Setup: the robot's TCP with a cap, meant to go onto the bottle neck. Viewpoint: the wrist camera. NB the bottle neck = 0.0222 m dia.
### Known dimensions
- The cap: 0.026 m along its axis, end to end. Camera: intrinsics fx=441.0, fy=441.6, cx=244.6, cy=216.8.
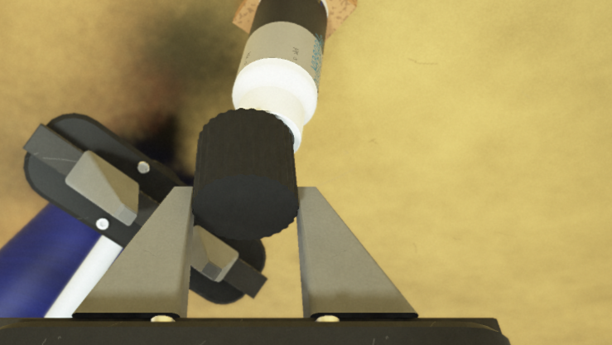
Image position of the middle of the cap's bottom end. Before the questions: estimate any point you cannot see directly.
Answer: (245, 145)
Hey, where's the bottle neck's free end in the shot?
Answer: (265, 138)
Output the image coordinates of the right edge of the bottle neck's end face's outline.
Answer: (298, 145)
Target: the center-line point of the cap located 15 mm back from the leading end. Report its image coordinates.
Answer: (245, 181)
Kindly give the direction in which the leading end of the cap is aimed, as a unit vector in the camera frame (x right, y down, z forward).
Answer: [0.00, -0.80, 0.60]
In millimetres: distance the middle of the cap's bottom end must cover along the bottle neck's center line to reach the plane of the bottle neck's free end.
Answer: 4.1 mm
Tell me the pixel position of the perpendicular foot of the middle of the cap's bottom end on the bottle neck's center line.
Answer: (264, 147)
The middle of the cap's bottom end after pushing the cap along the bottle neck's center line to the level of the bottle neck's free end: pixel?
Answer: (247, 136)
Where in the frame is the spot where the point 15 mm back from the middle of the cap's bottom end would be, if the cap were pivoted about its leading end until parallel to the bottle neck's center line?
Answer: (236, 182)
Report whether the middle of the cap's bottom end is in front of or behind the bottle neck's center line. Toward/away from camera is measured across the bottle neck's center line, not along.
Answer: behind
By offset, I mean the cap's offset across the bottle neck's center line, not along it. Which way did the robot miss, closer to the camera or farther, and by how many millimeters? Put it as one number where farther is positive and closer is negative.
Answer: +1.2 mm
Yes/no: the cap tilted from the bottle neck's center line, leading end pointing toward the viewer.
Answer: no
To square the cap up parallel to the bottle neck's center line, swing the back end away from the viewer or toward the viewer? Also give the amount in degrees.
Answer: 4° away
